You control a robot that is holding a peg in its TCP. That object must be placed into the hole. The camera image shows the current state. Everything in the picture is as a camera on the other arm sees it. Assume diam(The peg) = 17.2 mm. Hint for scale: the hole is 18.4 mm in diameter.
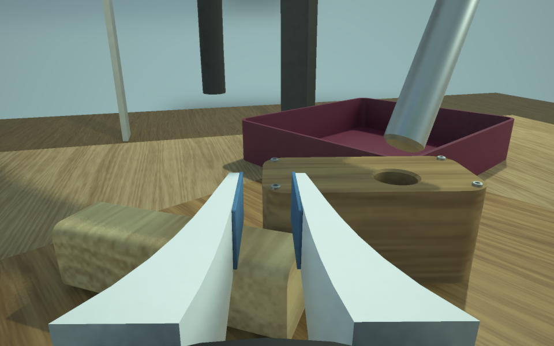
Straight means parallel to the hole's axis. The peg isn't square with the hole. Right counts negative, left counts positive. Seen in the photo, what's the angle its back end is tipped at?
-14°
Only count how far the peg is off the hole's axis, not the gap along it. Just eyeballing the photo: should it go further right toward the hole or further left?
It should go further left.
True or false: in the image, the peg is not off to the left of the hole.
True
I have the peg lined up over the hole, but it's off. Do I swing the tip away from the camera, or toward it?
Away from the camera.
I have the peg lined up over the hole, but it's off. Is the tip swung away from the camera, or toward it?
Toward the camera.
